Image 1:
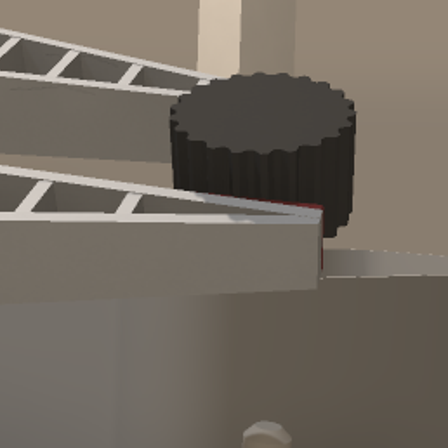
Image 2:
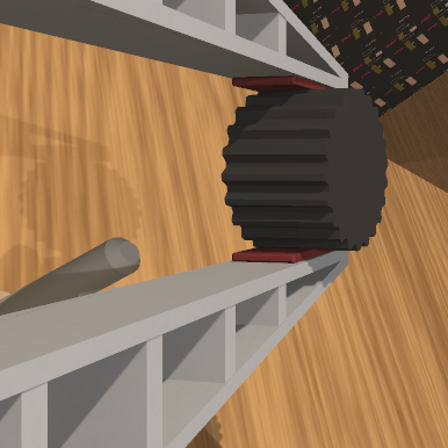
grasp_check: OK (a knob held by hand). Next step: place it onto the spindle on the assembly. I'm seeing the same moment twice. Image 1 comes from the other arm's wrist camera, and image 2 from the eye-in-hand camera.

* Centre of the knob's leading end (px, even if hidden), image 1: [262, 205]
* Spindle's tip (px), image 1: [268, 425]
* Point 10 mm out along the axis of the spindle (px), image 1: [273, 364]
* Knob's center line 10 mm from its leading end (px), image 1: [262, 150]
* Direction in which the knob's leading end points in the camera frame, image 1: [0.07, 0.87, 0.49]
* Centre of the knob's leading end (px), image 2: [269, 169]
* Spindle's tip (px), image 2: [130, 251]
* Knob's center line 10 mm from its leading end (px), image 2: [322, 169]
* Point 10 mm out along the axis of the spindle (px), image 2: [171, 228]
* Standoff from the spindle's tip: 35.1 mm
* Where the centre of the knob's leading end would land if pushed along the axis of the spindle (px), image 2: [114, 254]
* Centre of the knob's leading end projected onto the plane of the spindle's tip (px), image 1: [245, 421]

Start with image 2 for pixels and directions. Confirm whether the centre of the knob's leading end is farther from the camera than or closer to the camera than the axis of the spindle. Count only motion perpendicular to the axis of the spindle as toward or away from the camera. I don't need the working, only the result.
Closer

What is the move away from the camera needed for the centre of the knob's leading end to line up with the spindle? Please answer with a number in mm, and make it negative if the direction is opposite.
3.6
